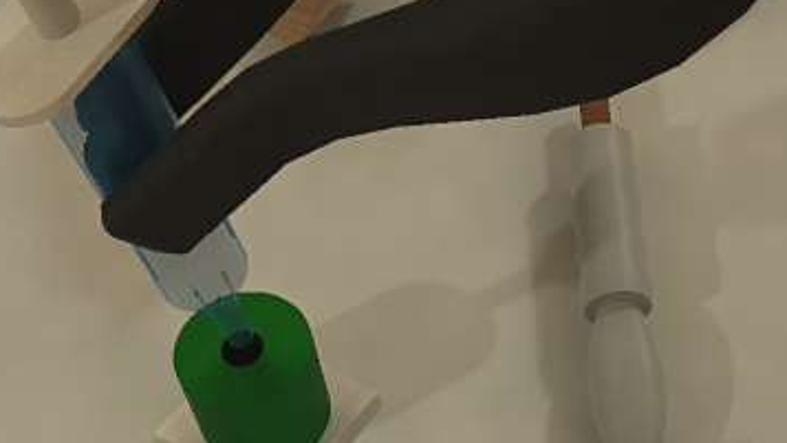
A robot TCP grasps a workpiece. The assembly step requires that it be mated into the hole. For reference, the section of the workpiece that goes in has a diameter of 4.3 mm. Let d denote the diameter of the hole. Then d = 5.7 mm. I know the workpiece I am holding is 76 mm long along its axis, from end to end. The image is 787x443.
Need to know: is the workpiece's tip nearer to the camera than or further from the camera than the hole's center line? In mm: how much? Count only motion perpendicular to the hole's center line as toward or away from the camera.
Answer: 0.4 mm further
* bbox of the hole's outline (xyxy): [220, 330, 263, 366]
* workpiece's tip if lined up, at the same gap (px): [239, 339]
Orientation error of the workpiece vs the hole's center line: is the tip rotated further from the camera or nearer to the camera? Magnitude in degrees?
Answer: 5° further
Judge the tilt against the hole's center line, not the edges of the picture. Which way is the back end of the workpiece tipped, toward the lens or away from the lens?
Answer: Toward the lens
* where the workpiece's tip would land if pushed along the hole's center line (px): [244, 345]
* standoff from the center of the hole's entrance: 2.1 mm
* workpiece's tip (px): [240, 336]
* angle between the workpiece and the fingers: 58°
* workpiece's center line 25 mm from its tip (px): [180, 233]
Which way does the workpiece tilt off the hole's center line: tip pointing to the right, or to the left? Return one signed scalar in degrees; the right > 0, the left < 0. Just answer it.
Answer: 6
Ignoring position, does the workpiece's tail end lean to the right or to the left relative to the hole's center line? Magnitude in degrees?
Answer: 6° left
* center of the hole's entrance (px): [242, 348]
